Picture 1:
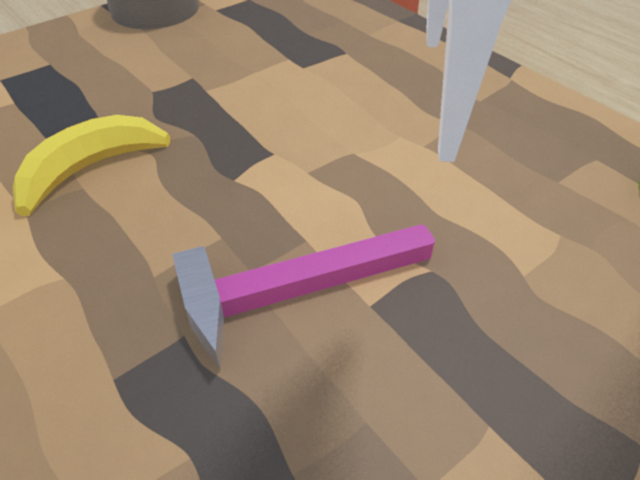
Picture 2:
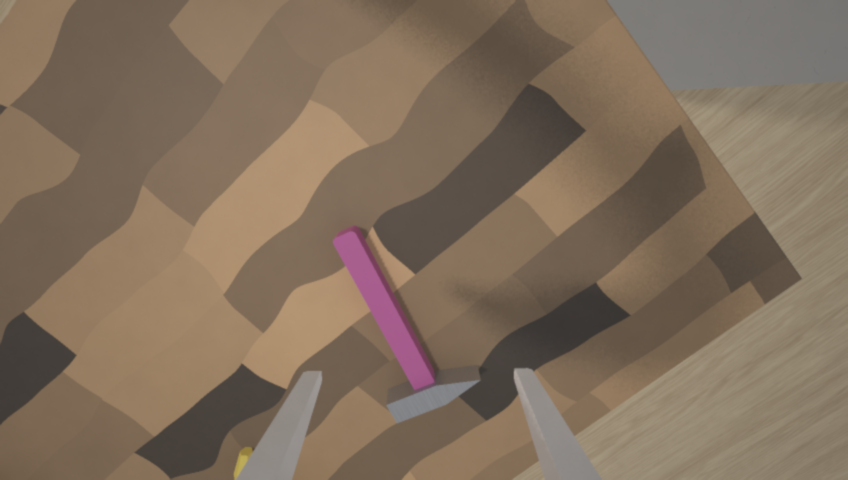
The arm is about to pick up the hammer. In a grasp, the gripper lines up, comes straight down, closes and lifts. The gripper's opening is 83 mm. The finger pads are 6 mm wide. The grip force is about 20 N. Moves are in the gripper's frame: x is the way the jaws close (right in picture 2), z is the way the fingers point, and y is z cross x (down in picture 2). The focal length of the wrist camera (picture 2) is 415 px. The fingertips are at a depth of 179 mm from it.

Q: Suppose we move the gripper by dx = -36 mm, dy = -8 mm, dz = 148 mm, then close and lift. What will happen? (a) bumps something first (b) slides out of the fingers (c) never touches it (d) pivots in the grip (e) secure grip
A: d

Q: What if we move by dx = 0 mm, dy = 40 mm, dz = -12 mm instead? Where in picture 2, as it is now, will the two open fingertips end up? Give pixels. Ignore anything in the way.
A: (323, 469) and (514, 467)

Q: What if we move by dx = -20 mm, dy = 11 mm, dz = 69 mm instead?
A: (316, 319) and (454, 317)
